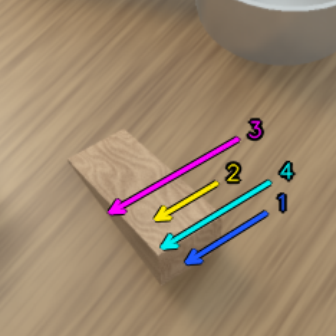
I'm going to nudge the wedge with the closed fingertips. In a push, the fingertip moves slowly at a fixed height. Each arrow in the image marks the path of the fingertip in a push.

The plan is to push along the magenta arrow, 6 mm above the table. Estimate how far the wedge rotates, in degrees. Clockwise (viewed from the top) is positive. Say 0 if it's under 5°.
-46

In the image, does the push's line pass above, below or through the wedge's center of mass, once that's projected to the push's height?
Above it

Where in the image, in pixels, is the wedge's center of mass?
(153, 209)

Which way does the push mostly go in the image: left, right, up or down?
left

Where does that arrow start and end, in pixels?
From (237, 139) to (111, 211)
